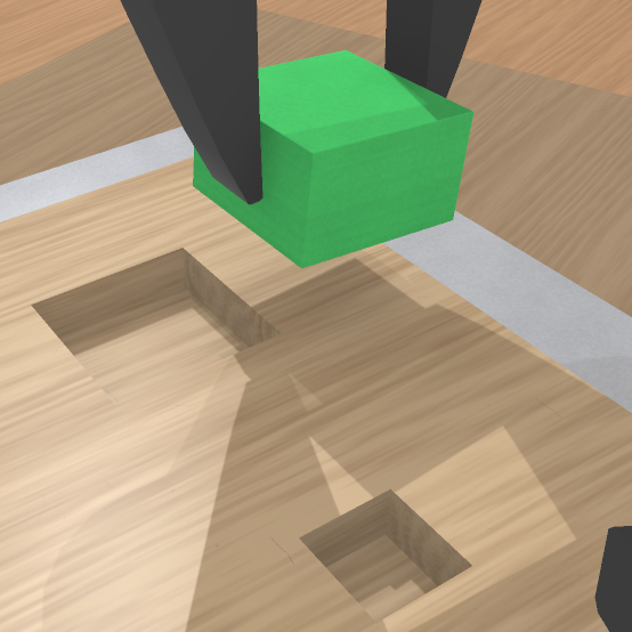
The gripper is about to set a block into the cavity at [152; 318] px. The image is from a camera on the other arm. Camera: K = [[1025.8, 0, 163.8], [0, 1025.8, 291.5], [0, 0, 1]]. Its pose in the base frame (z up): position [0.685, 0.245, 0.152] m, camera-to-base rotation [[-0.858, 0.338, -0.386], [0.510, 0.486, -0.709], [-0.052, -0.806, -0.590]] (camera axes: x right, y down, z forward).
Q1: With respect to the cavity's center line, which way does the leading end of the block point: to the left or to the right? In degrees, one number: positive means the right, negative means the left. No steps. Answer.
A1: -3.7
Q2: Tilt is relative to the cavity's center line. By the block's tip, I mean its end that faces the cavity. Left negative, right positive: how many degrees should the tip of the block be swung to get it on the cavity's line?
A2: 3.7°
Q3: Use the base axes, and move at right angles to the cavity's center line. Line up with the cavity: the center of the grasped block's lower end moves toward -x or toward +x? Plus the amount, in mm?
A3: +x, 32 mm
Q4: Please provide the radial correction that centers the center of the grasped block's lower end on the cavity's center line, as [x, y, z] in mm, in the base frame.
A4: [32.1, -10.7, 0.0]
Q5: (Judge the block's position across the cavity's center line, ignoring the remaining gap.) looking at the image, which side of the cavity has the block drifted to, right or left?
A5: right
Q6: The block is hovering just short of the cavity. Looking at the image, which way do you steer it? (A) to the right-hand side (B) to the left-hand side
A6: B
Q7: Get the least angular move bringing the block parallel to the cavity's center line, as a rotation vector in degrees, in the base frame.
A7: [-1, 5, 0]
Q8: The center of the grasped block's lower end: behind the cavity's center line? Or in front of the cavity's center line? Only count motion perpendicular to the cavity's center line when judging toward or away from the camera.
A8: behind
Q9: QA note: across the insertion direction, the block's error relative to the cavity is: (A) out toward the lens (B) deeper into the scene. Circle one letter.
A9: B
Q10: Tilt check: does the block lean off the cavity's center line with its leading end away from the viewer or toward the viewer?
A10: toward
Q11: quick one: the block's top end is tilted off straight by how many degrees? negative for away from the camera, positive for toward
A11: -3.4°
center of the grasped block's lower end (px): x=319, y=203
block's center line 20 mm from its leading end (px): x=330, y=104
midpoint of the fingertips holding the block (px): x=326, y=156
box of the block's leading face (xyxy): [192, 149, 452, 269]
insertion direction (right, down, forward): [0.05, 0.81, 0.59]
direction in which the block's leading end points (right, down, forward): [-0.02, 0.84, 0.54]
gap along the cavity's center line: 20 mm
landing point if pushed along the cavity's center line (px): x=315, y=290
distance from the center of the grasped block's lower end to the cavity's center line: 34 mm
